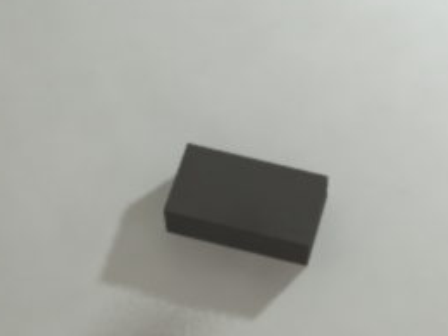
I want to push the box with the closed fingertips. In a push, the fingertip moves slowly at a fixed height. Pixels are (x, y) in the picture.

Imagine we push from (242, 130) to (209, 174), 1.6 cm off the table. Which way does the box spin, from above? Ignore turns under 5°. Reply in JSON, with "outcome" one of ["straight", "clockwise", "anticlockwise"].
{"outcome": "anticlockwise"}
